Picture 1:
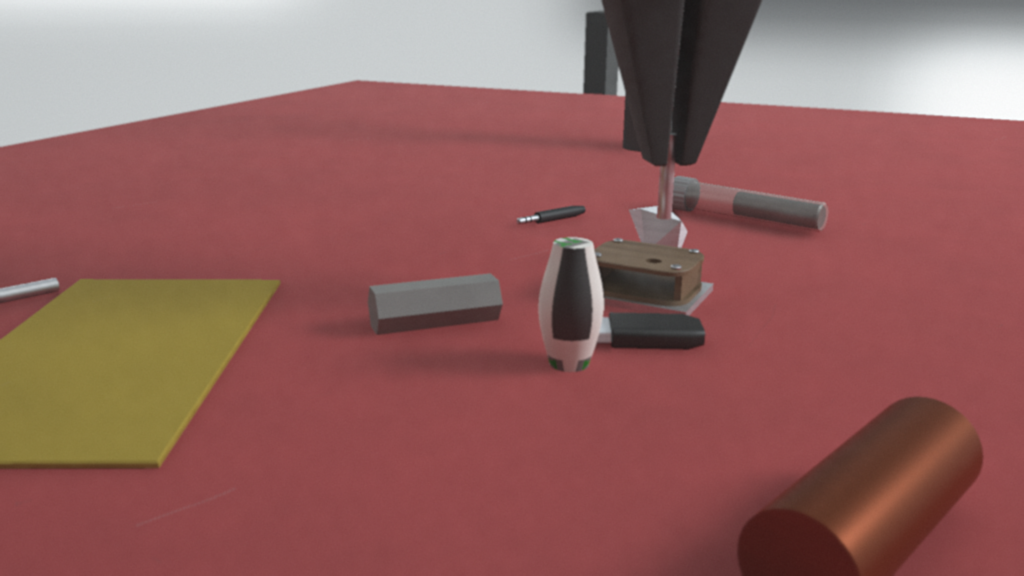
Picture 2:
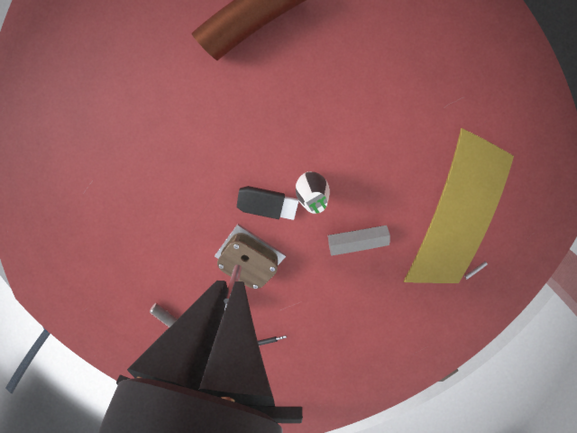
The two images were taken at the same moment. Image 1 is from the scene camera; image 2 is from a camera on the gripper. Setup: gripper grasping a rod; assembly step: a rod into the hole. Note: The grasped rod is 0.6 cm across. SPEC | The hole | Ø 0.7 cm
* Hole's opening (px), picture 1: (653, 260)
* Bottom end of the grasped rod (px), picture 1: (663, 217)
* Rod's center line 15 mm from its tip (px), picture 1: (666, 181)
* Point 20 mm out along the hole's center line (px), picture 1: (656, 215)
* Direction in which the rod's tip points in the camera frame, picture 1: [-0.01, 0.95, 0.32]
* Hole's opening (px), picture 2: (244, 258)
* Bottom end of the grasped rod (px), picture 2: (238, 267)
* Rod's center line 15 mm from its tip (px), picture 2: (234, 281)
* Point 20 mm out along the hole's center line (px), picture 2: (240, 274)
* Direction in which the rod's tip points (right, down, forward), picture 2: [0.00, -0.41, 0.91]
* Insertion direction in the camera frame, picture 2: [0.00, -0.41, 0.91]
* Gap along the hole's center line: 2.04 cm
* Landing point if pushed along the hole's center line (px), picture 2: (243, 252)
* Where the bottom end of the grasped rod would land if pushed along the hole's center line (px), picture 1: (660, 265)
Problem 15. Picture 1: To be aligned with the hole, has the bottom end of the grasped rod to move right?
No
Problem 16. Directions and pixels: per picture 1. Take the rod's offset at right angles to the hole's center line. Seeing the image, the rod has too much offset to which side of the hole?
The right
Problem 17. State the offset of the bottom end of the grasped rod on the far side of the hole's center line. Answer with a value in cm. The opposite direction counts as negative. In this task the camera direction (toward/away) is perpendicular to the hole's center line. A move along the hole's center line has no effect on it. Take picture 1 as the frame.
-0.54
